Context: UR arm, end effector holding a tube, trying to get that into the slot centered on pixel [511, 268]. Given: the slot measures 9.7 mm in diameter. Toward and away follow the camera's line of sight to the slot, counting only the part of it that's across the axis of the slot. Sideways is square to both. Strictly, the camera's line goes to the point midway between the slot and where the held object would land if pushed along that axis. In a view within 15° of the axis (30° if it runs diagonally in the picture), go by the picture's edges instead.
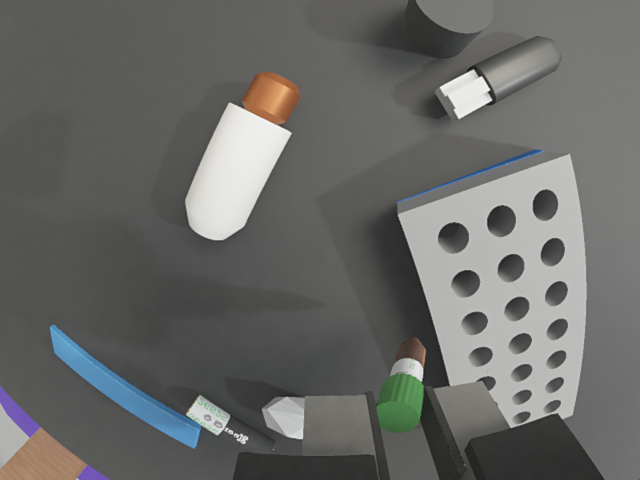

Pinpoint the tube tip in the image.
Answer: [414, 339]

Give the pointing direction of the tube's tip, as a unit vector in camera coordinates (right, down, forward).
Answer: [0.38, -0.21, 0.90]

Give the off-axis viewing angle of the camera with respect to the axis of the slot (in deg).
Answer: 32°

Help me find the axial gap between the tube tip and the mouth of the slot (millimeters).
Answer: 4.9 mm

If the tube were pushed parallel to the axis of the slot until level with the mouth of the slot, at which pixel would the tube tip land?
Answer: [413, 331]

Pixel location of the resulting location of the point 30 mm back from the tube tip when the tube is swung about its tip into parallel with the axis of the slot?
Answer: [414, 410]

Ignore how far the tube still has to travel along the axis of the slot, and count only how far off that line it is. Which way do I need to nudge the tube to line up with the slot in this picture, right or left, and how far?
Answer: Right, 37.4 mm

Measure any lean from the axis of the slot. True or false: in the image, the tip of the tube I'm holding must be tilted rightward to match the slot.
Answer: False

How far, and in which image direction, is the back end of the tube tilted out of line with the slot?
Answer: 4° to the left

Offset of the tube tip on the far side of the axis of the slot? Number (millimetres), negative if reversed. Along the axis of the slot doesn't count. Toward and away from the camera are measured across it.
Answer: 8.4

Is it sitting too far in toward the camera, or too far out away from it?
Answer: Too far out away from it

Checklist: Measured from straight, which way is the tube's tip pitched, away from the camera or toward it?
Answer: The tip is pitched 9° away from the camera.

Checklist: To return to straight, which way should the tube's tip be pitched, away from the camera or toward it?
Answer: The tip should be pitched 9° toward the camera.

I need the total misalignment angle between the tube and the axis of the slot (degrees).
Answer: 10°
